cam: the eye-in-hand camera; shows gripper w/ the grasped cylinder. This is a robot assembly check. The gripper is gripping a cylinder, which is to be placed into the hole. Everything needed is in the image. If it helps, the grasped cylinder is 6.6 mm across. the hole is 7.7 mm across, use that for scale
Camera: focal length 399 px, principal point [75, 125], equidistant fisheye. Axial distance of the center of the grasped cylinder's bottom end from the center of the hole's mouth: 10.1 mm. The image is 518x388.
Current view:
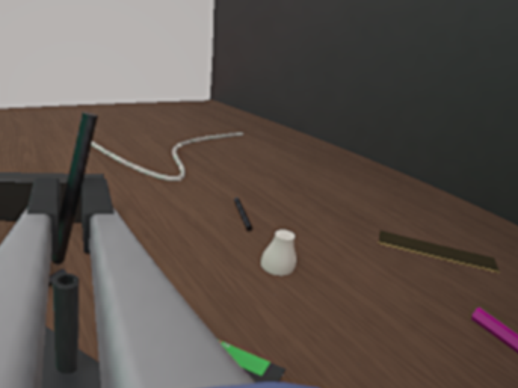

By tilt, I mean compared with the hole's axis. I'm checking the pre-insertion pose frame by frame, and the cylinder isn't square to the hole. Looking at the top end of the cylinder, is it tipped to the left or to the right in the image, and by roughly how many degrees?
To the right, about 12°
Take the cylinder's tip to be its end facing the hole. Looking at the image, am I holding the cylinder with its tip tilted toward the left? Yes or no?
Yes
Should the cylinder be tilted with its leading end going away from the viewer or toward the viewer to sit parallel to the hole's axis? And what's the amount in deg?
7° away
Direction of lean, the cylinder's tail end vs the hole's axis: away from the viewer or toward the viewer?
away
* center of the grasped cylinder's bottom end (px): [56, 263]
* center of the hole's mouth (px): [65, 279]
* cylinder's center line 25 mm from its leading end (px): [68, 211]
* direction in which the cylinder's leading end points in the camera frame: [-0.21, 0.97, 0.11]
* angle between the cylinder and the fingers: 98°
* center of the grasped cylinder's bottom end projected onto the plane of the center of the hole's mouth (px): [56, 282]
